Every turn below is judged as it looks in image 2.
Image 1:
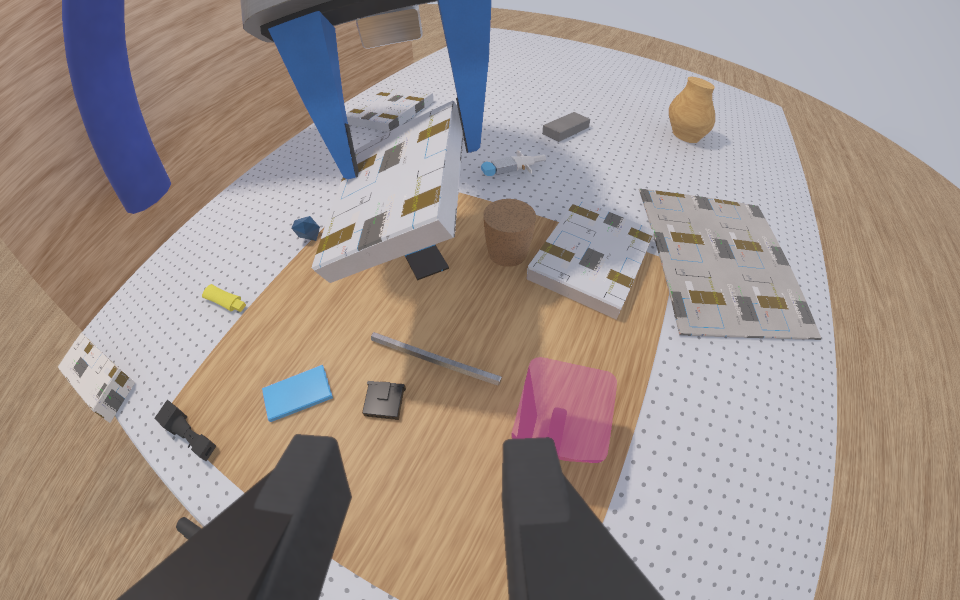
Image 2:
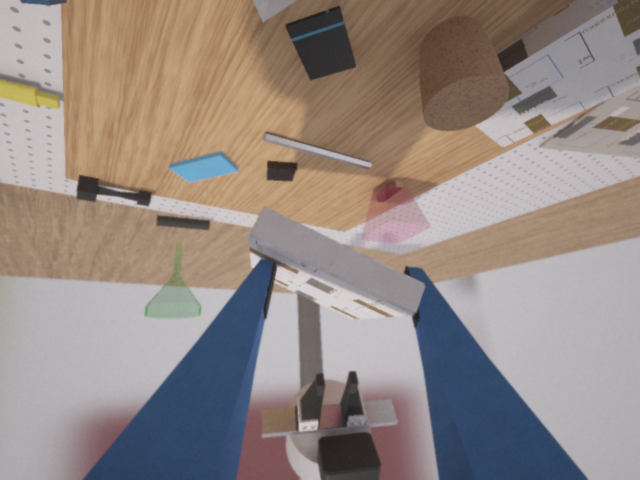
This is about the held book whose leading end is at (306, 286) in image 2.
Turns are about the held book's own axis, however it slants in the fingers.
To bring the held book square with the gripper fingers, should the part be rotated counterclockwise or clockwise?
Counterclockwise

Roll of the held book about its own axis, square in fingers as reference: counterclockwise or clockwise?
Clockwise
